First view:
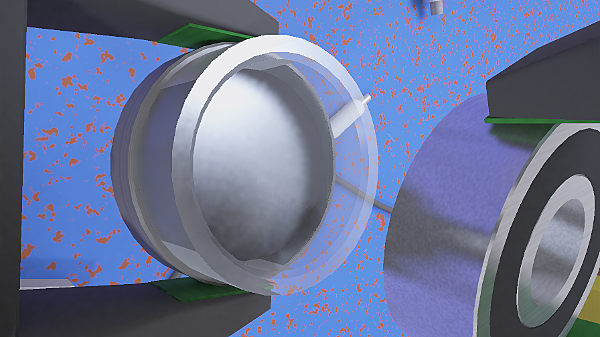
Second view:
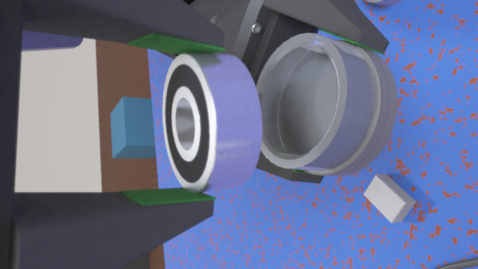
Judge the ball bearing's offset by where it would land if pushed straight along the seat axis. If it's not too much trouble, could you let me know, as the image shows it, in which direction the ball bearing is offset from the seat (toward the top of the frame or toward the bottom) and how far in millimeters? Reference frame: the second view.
Toward the bottom of the frame, 11.0 mm

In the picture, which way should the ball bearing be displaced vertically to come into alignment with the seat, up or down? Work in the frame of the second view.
Up

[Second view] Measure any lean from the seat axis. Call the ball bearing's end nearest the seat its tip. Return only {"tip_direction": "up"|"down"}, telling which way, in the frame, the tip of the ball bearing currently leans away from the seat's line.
{"tip_direction": "up"}

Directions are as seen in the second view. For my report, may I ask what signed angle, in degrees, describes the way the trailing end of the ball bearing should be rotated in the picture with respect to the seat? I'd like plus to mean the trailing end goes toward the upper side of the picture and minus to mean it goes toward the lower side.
+12°

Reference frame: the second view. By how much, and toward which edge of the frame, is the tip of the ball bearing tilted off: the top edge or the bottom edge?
12° toward the top edge

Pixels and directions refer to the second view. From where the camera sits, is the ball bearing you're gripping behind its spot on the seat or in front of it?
In front

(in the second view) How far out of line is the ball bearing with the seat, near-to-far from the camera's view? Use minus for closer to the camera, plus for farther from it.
-7.8 mm

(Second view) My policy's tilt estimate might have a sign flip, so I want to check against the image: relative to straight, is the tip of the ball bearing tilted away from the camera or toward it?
The tip is tilted toward the camera.

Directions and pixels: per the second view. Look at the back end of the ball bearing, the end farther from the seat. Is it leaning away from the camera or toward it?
Away

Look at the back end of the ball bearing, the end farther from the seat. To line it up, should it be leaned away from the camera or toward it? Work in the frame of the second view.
Toward it
